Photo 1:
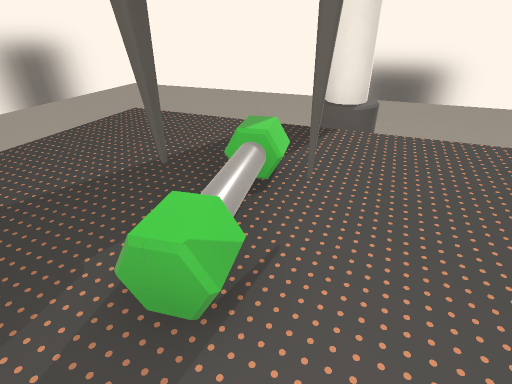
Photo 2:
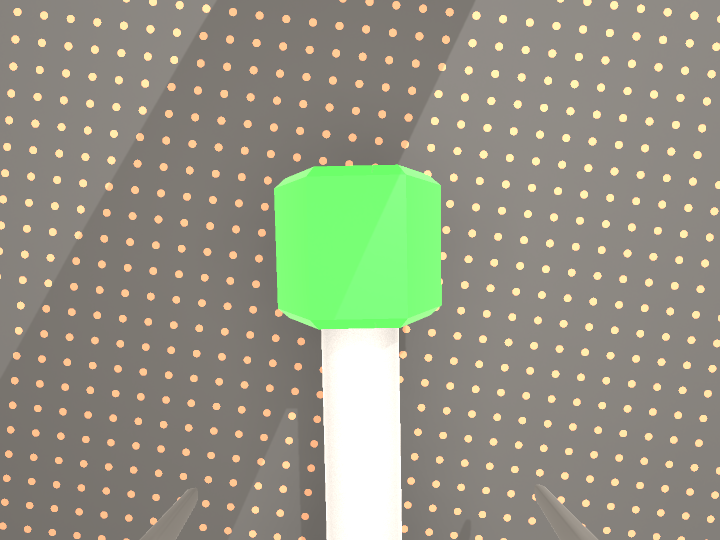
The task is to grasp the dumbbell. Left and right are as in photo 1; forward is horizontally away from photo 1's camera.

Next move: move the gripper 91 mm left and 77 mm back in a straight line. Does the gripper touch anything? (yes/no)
yes
